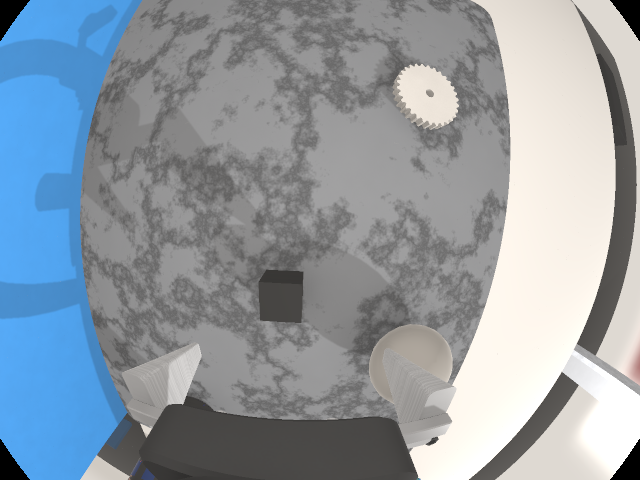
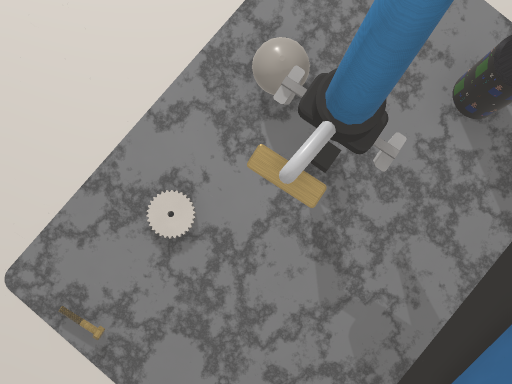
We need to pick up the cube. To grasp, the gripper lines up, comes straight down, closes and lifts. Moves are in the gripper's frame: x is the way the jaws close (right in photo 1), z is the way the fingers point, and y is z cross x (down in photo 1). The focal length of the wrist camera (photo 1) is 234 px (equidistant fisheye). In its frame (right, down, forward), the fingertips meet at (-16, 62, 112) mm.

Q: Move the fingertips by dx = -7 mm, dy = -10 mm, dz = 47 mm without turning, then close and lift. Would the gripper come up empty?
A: No

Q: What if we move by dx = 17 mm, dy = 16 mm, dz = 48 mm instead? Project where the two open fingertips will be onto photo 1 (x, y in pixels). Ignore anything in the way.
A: (250, 333) and (384, 333)

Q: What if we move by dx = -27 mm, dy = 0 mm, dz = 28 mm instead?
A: (182, 322) and (330, 332)

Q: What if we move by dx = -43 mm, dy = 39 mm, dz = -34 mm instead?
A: (136, 415) and (305, 449)

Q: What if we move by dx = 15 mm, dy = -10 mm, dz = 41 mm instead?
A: (241, 306) and (389, 307)

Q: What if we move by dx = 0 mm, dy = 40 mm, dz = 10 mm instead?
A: (218, 387) and (370, 392)

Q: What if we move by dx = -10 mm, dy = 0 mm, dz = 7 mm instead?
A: (190, 341) and (363, 349)
